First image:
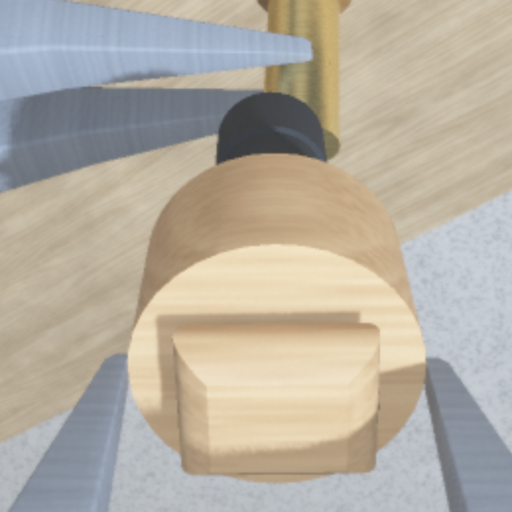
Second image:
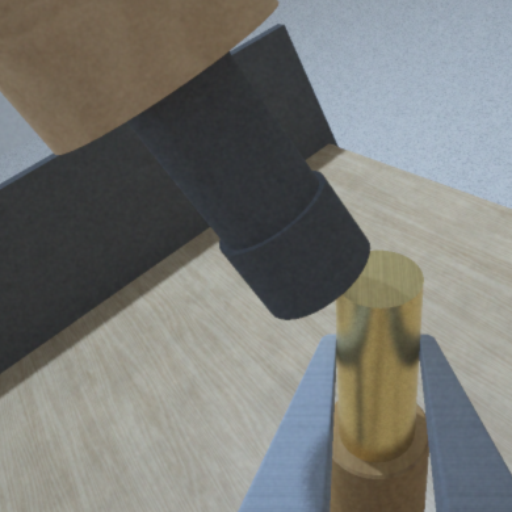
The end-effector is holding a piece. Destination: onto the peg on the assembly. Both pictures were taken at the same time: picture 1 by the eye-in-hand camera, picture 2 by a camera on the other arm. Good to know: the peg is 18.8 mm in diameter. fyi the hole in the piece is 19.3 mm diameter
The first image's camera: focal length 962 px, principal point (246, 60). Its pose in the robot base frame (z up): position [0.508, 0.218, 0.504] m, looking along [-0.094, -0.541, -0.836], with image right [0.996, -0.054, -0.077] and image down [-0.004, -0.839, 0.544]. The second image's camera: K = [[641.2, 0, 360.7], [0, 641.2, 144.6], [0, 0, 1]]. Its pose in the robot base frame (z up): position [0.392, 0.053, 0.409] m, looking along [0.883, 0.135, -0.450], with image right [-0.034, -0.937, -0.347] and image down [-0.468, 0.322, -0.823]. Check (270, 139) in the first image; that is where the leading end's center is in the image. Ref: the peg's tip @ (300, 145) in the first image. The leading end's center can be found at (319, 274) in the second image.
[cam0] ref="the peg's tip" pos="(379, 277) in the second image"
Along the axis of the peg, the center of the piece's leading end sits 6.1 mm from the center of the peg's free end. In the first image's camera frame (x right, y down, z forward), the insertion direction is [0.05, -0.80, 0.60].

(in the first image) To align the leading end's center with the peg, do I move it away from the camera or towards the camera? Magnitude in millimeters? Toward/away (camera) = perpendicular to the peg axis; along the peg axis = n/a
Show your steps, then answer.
The first image: leading end at (270, 139), peg at (300, 145)
The second image: leading end at (319, 274), peg at (379, 277)
Let g be the gap along the axis, d the offset away from the first image's camera, and s the offset to the right in the first image
s ≈ -6.9 mm
In the first image it looks -1.1 mm out along the axis: 0.85 g + 0.52 d + 0.01 s = -1.1
In the second image it looks -11.8 mm across the axis (right is positive): 1.0 d - 0.01 s = -11.8
Solving: g = 6.0 mm, d = -11.9 mm
Answer: away, 11.9 mm
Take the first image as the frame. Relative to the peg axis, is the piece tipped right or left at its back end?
right
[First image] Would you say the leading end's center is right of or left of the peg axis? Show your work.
Leading end at (270, 139), peg at (300, 145)
Gap along the axis ≈ 6.1 mm
Pushed straight on, it lands at (271, 117)
Its miss has a component of 29.8 px left
Scale that way ≈ 4.31 px/mm
Offset = 29.8 / 4.31 = 6.9 mm
Answer: left
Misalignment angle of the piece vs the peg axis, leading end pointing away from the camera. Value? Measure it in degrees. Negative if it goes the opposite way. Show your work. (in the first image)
If it were straight, the piece would be seen about 58° from end-on
It's seen about 27° from end-on
Its back end leans 58 - 27 = 31° towards the camera, so its leading end points away from the camera
Answer: 31
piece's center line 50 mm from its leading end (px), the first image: (274, 270)
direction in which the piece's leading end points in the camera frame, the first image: [0.01, -0.38, 0.92]
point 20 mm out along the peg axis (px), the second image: (380, 197)
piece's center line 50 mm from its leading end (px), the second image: (163, 65)
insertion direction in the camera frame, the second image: [0.00, 0.88, 0.47]
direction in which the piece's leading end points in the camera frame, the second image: [0.51, 0.78, 0.35]
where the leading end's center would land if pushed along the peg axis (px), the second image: (320, 298)
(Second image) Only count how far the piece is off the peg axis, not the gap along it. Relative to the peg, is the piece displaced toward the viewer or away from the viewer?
Toward the viewer
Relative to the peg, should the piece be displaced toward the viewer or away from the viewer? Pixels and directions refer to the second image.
Away from the viewer
